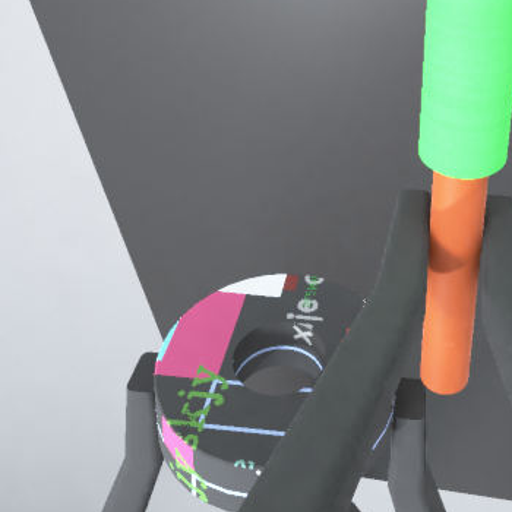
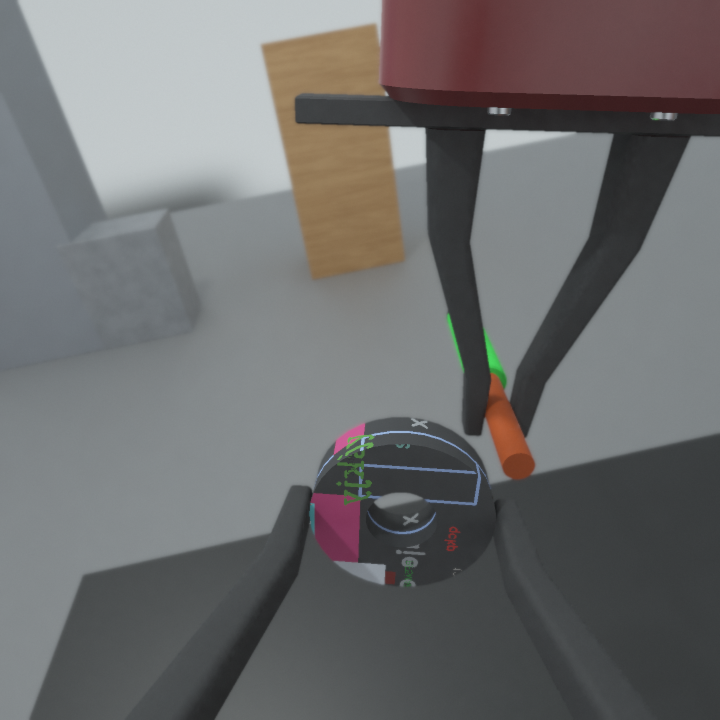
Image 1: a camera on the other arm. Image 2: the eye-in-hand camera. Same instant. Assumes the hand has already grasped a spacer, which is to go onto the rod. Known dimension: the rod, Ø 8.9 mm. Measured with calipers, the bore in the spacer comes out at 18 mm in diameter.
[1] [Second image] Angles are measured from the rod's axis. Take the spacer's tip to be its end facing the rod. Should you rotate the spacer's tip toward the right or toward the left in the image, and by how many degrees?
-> Toward the left, 2°
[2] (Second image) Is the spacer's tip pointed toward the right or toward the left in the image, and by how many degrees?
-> Toward the right, 2°
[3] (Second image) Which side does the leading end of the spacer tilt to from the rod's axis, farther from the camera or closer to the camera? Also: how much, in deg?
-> farther, 1°
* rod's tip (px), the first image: (444, 374)
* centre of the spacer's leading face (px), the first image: (279, 356)
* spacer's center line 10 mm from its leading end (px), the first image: (279, 393)
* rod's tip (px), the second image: (518, 466)
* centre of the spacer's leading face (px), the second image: (401, 489)
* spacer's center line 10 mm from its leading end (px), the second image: (401, 515)
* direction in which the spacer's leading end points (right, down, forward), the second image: [0.07, -0.44, 0.90]
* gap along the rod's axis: 0.49 cm
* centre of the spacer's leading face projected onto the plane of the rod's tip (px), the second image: (400, 477)
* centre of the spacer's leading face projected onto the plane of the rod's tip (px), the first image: (279, 337)
